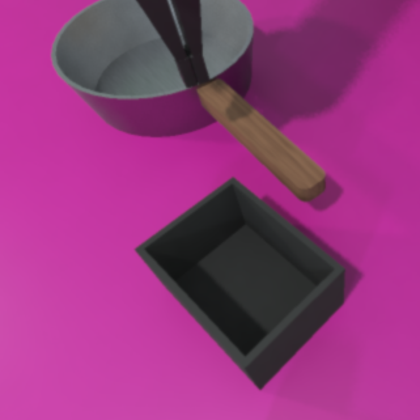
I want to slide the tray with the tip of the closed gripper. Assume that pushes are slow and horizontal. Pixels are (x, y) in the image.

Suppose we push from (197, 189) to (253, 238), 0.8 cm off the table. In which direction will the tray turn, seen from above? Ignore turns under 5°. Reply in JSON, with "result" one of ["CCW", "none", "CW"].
{"result": "CW"}
